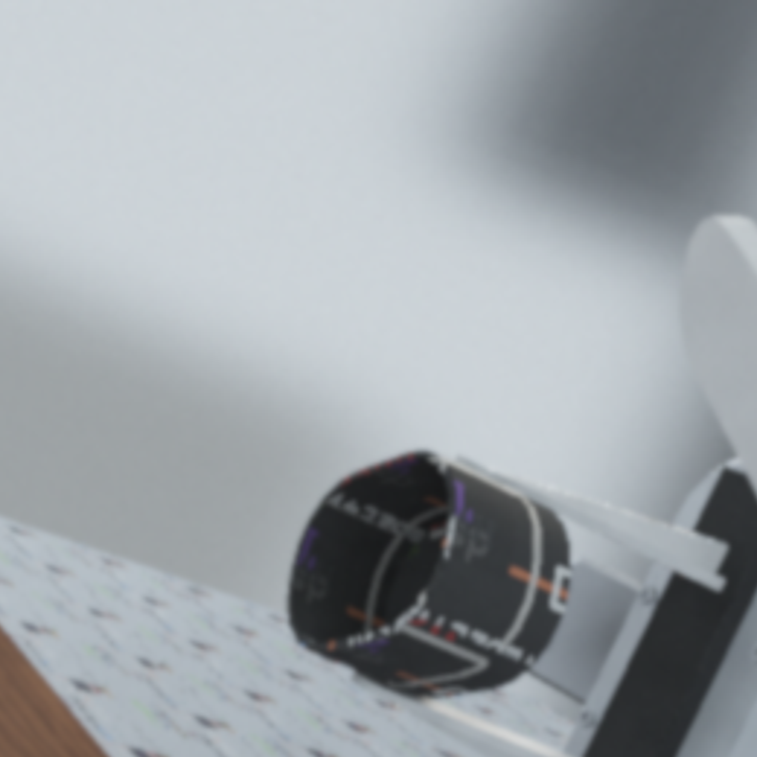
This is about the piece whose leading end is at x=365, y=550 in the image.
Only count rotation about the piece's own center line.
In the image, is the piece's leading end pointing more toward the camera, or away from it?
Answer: Toward

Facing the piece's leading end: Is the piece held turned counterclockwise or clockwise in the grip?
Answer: Counterclockwise
